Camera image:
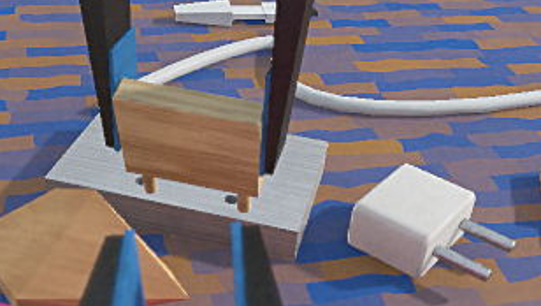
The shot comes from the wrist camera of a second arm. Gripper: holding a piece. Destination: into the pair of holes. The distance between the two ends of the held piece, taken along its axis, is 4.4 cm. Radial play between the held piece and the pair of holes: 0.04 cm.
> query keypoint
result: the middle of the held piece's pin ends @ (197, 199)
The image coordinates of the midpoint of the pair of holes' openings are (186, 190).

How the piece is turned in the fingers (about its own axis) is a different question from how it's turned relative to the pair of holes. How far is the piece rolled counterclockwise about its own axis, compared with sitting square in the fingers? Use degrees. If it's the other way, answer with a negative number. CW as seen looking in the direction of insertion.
0

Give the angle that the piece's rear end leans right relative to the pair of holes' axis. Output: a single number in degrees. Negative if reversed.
-4

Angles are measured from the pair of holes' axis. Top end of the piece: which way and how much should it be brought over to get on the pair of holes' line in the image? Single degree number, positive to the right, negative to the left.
4°

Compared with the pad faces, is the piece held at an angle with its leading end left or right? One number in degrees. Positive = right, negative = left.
-1

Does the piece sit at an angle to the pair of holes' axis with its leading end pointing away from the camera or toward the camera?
Away

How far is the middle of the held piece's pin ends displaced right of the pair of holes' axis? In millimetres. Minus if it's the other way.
4

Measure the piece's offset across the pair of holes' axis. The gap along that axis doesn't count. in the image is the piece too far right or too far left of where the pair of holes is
too far right

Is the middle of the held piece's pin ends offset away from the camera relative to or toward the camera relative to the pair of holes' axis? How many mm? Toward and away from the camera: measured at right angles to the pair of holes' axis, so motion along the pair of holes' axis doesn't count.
11 mm toward
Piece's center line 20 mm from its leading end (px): (193, 157)
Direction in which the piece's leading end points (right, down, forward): [0.01, 0.59, 0.81]
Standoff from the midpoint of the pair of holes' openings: 4 mm
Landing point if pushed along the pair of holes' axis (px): (196, 209)
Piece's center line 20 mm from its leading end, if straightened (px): (199, 145)
